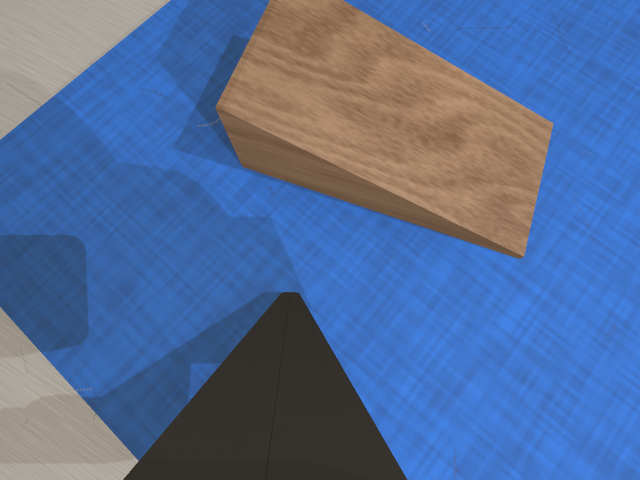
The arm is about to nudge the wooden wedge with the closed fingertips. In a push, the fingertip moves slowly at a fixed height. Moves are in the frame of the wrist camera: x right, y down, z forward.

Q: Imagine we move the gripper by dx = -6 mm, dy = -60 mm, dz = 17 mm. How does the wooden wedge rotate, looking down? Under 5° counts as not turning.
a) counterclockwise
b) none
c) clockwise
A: c
